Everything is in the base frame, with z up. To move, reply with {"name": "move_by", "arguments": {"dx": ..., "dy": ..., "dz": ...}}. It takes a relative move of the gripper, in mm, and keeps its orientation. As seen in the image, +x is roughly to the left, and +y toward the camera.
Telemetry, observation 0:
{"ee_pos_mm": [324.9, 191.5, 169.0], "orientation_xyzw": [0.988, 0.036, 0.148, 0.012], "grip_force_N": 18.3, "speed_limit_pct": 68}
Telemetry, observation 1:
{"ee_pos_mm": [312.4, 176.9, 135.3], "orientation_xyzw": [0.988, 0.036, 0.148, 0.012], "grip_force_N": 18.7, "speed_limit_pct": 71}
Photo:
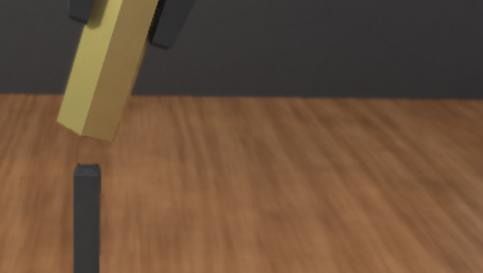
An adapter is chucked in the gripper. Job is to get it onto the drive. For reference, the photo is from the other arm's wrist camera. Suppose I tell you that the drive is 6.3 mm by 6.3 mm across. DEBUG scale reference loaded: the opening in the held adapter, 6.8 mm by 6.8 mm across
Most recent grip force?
18.7 N
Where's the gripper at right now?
[312.4, 176.9, 135.3]
